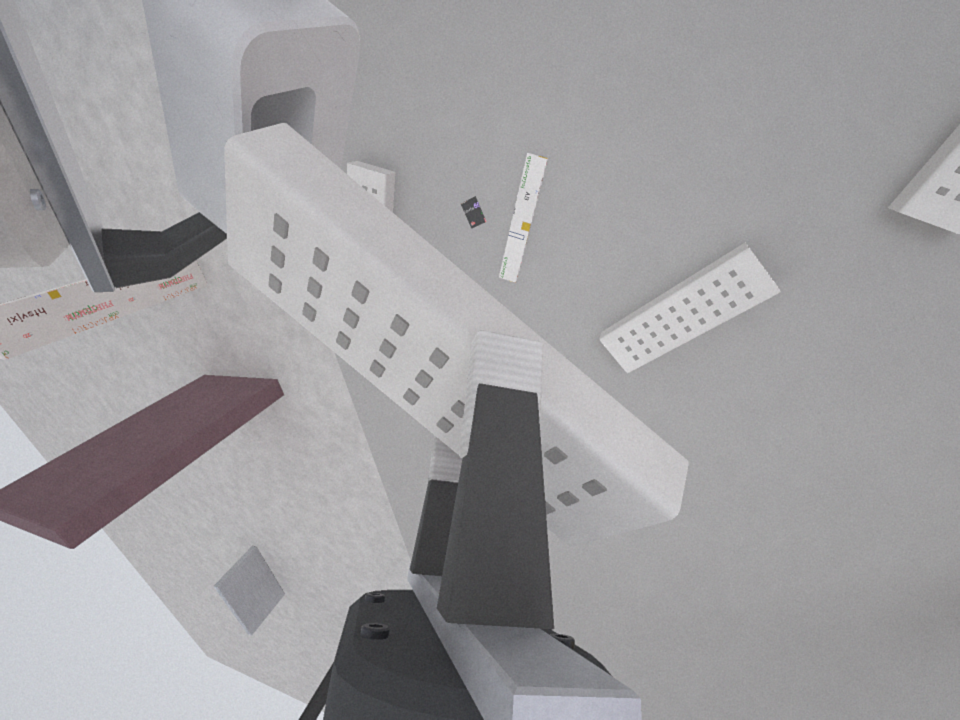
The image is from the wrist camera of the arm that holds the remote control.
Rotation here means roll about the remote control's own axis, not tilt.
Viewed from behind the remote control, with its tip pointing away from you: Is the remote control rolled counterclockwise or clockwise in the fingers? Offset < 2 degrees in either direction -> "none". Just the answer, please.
clockwise
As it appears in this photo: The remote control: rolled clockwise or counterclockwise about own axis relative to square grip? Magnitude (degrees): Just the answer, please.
17 degrees clockwise
